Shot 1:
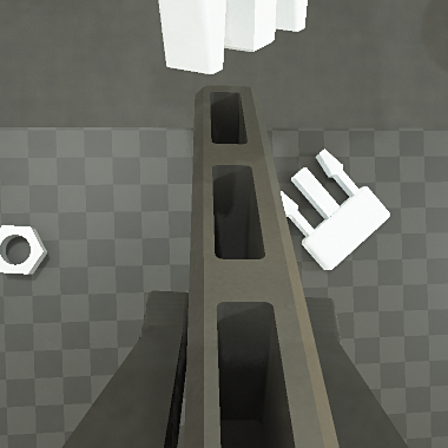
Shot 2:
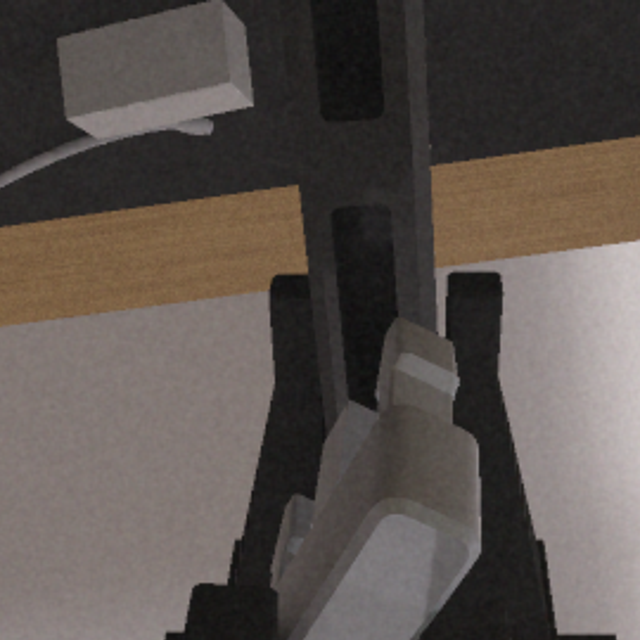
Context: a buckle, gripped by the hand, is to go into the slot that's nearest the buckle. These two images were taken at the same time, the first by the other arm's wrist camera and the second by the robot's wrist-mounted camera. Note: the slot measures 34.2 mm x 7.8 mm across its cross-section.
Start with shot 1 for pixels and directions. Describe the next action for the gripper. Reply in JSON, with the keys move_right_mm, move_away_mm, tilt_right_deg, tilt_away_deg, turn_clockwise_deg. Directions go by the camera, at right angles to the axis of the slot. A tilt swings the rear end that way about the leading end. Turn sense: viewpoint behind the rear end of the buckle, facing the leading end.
{"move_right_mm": 0.0, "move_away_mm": 0.1, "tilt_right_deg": 2, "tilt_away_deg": 0, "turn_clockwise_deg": -31}
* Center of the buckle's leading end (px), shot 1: (242, 44)
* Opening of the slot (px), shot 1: (235, 206)
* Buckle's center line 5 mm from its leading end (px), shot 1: (242, 8)
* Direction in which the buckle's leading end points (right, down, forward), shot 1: [0.00, 0.82, 0.58]
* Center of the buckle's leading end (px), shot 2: (364, 432)
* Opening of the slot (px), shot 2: (369, 327)
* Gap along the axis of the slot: 27.1 mm
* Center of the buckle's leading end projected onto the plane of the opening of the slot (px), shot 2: (369, 328)
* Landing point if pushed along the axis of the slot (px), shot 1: (235, 206)
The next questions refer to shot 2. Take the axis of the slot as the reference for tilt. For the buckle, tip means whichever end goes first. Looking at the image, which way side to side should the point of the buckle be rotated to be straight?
Left
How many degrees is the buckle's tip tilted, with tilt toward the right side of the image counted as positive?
2°
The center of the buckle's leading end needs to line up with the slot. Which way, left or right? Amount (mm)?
0.0 mm
